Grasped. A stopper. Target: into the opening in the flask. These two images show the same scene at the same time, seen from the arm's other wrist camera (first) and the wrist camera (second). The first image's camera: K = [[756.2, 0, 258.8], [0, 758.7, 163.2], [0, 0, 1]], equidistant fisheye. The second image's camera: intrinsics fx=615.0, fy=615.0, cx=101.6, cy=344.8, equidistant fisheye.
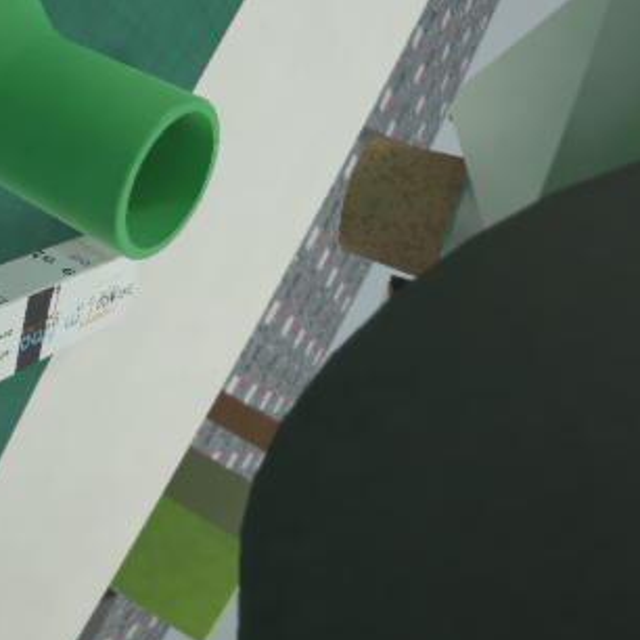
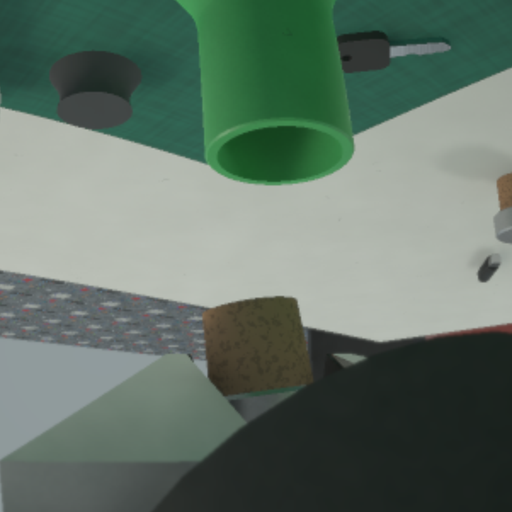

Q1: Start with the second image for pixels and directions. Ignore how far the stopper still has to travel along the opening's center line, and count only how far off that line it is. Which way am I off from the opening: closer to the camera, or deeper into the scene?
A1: Deeper into the scene.

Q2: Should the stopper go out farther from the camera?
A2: No

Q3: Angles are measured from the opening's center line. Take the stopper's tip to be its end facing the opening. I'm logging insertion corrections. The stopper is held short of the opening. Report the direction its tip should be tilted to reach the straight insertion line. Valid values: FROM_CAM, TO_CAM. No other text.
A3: FROM_CAM

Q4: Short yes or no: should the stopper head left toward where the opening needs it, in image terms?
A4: No

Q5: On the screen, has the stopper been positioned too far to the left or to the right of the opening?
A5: It has been positioned too far to the left.

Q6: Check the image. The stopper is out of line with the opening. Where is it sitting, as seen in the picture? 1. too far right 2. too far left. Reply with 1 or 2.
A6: 2

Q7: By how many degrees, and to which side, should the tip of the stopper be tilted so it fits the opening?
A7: 7° to the right
